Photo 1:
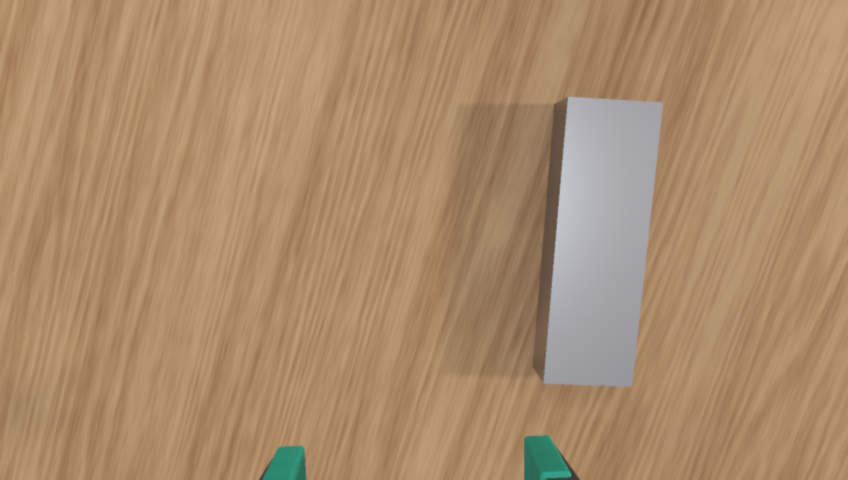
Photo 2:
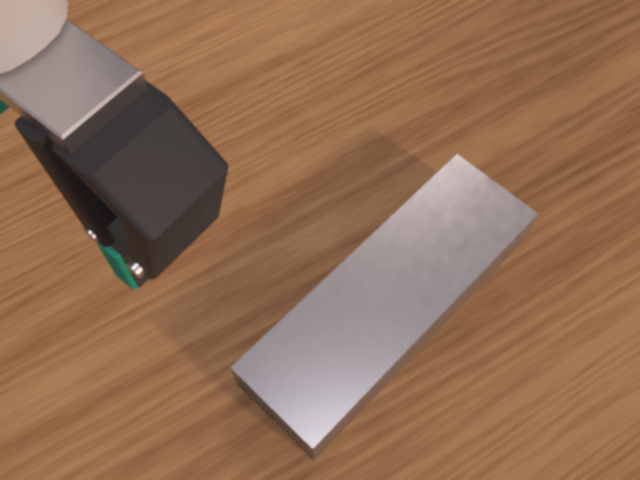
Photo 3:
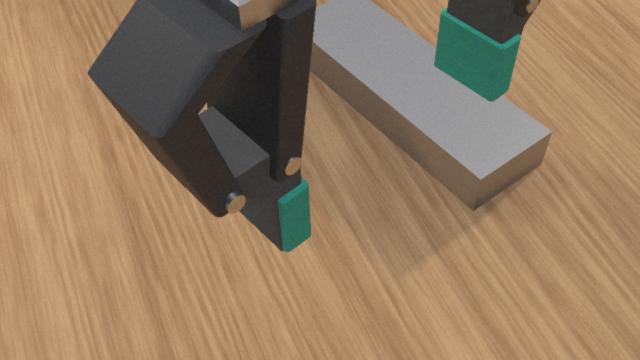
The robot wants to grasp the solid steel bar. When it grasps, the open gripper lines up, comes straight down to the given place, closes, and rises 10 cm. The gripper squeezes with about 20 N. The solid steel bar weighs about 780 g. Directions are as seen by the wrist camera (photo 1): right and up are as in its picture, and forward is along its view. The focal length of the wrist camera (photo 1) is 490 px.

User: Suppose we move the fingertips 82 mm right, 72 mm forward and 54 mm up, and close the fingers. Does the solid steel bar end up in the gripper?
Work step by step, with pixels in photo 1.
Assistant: Open fingertips: [522, 286] and [668, 281]
Their height above the table: 8 mm
Way in: clear.
The fingers overlap it by 12 mm from their tips.
Width at the pads: 40 mm
Once gripped, the pads press on it head-on.
Weight: about 780 g
Center of mass: [592, 244], 19 mm horizontally from the middle of where it's gripped
The pads can hold that.
Answer: Yes
